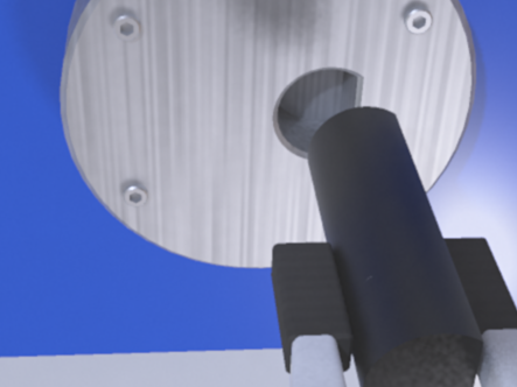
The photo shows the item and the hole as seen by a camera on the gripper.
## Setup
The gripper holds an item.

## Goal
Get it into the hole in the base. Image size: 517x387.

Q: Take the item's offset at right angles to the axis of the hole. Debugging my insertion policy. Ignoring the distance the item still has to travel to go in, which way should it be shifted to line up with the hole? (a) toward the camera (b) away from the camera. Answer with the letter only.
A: b
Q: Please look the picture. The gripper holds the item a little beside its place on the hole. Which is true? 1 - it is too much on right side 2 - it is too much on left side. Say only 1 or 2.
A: 1
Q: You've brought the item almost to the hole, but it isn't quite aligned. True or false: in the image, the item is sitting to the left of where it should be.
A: False
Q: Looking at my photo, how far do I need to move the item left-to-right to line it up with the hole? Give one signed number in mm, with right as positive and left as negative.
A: -3.9 mm
